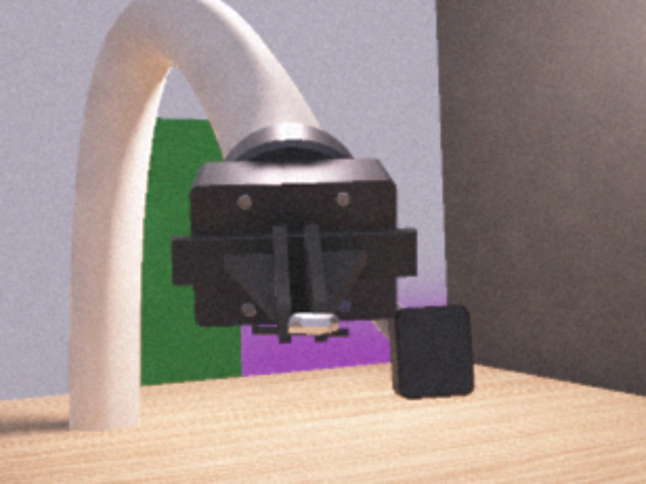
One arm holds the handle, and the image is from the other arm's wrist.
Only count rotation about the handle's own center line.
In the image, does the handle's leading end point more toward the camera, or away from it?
Toward
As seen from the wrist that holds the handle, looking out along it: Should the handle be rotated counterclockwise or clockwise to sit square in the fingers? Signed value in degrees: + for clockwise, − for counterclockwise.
+4
